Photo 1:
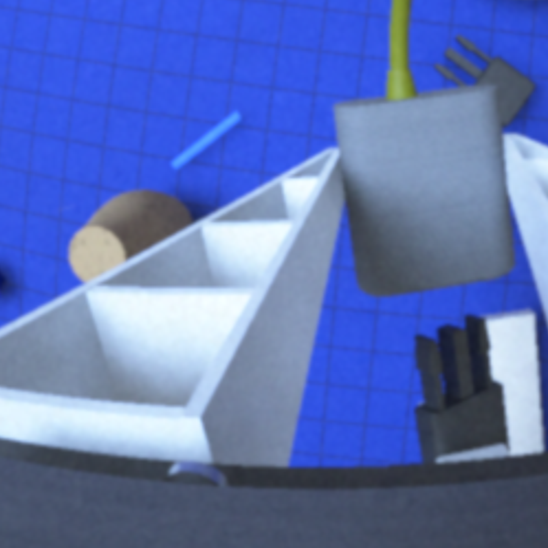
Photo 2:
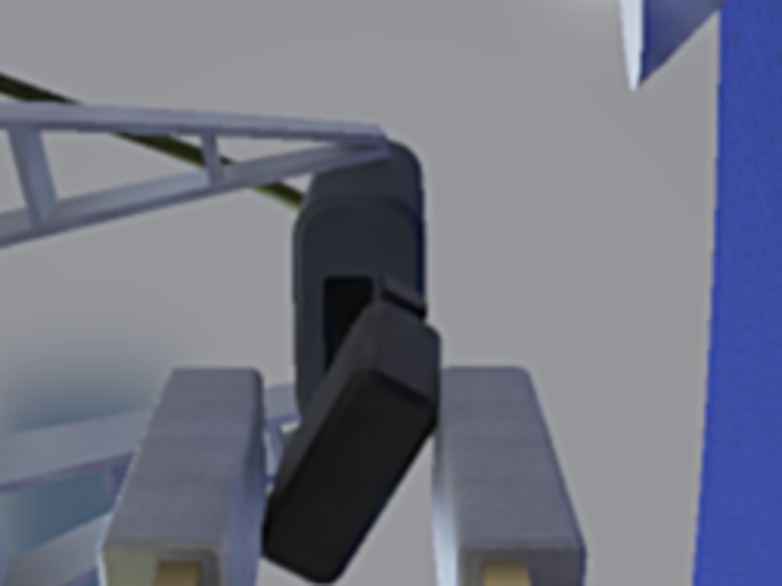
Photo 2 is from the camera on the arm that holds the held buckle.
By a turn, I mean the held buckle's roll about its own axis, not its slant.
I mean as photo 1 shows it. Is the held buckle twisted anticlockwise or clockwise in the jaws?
Anticlockwise
